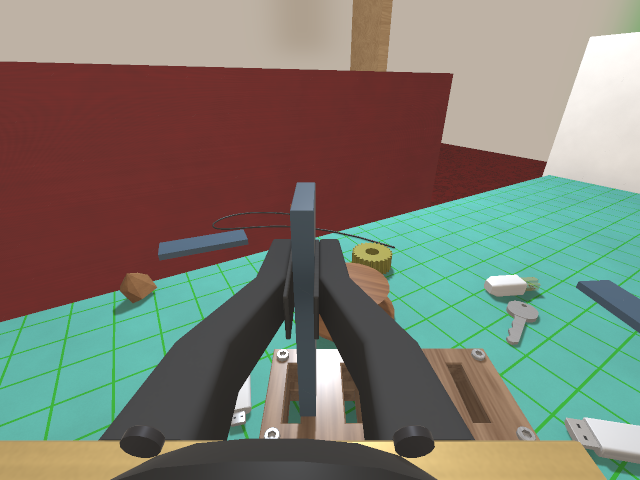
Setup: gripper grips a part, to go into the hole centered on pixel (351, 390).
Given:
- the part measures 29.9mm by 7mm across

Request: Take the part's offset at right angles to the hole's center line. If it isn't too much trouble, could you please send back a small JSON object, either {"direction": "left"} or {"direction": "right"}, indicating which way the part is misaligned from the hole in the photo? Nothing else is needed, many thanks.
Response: {"direction": "left"}

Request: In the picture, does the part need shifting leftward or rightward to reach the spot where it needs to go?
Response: It needs shifting rightward.

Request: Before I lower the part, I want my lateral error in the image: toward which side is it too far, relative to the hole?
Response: The left.
